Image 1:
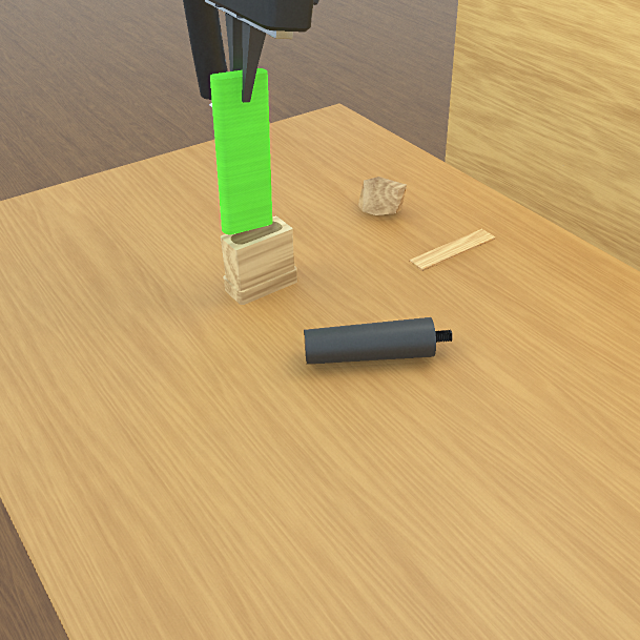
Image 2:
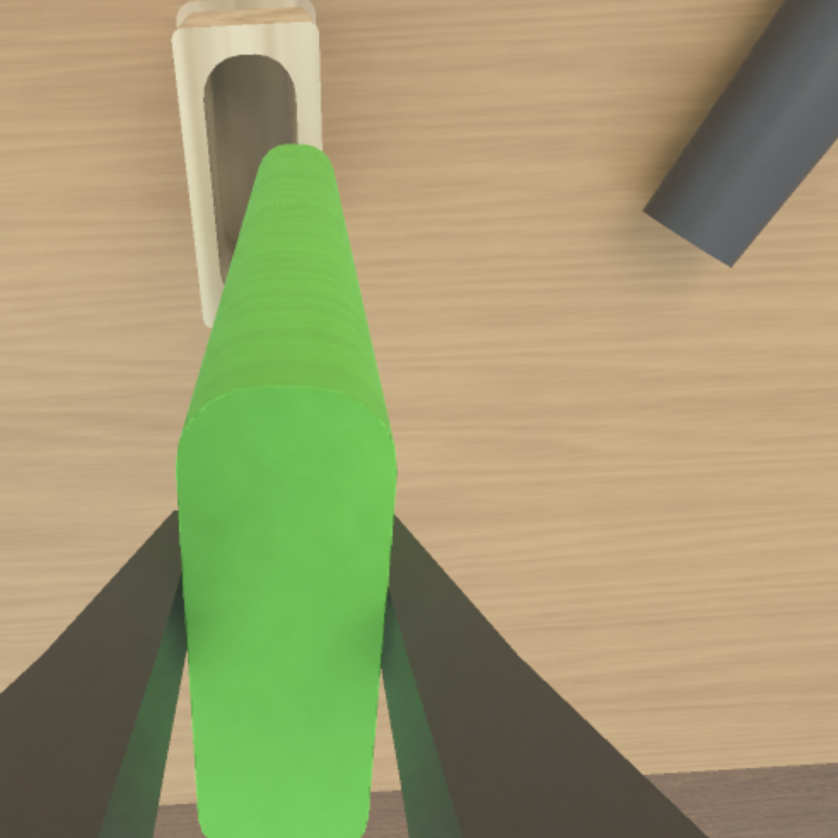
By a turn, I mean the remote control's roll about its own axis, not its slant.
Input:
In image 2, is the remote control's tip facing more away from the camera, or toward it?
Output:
Away
